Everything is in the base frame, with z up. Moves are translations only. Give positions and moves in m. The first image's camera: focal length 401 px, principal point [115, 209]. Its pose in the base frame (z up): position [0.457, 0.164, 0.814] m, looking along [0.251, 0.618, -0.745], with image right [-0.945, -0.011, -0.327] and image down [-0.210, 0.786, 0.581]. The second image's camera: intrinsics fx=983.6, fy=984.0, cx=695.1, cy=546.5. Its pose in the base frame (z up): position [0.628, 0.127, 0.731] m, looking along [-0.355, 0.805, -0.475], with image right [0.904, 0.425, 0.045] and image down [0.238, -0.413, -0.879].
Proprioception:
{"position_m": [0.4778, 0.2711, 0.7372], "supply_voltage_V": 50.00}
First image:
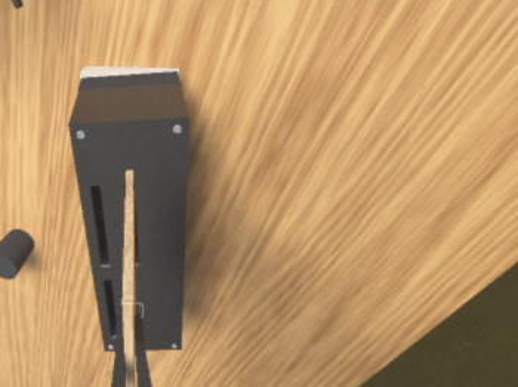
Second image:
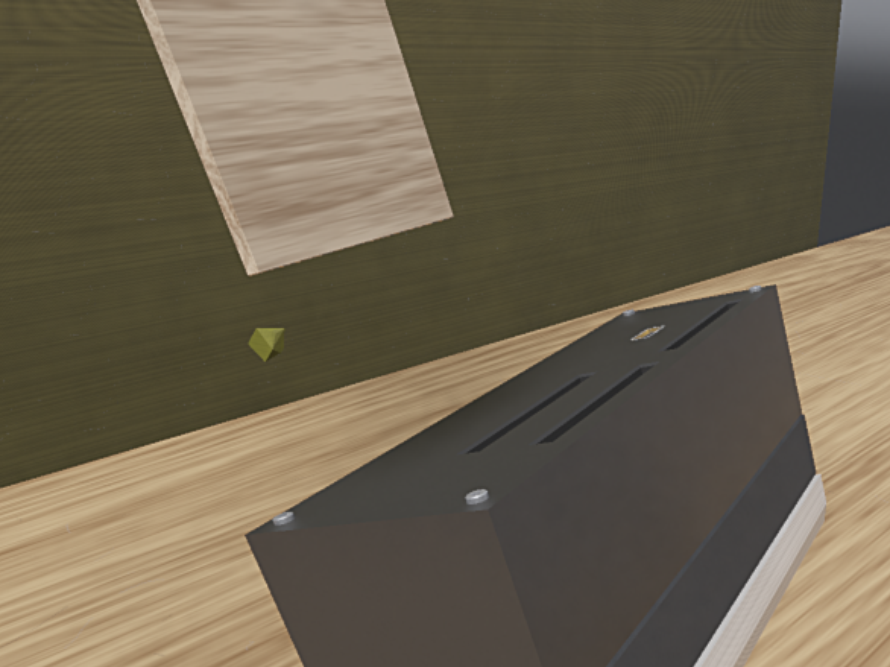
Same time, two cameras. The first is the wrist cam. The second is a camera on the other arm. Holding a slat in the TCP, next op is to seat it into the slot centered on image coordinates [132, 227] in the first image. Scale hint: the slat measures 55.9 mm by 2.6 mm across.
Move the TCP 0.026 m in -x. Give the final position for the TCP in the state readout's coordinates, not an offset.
[0.4518, 0.2711, 0.7372]
